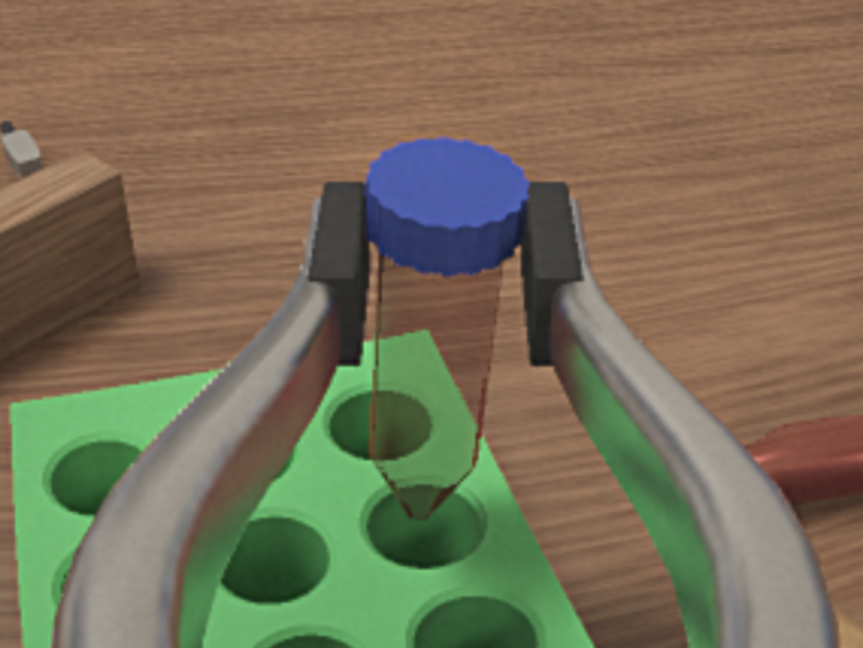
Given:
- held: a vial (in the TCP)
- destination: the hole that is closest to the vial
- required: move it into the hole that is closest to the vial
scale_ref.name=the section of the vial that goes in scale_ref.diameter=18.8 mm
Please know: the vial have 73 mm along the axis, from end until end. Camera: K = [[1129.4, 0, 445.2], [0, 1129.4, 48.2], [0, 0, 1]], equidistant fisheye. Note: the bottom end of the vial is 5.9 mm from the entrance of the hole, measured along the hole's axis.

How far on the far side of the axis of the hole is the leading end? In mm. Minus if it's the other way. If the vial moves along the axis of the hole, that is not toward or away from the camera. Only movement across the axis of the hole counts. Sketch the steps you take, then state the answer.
Leading end at [418, 511], hole at [423, 521]
Gap along the axis ≈ 5.9 mm
Pushed straight in, it lands at [419, 531]
Its miss has a component of 10.5 px nearer to the camera
Scale that way ≈ 3.98 px/mm
Offset = 10.5 / 3.98 = 2.6 mm
=> -2.6
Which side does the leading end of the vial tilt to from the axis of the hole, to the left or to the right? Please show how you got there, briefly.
Leading end at [418, 511]
50 mm back along its center line: [437, 305]
If it were straight, that would be at [414, 300]
The difference has a component of 22.7 px to the right
At about 6.46 px/mm, that's 22.7 / 6.46 = 3.5 mm
Its rear end leans asin(3.5 / 50) = 4° that way, so its leading end points to the left
=> Left
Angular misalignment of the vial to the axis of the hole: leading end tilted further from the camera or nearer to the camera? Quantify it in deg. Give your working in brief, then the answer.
If it were straight, the vial would be seen about 41° from end-on
It's seen about 40° from end-on
Its rear end leans 41 - 40 = 1° nearer to the camera, so its leading end points further from the camera
=> Further, 1°
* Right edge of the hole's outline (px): [480, 519]
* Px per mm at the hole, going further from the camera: 3.9
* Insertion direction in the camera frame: [0.00, 0.90, 0.43]
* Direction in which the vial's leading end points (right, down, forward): [-0.07, 0.89, 0.45]
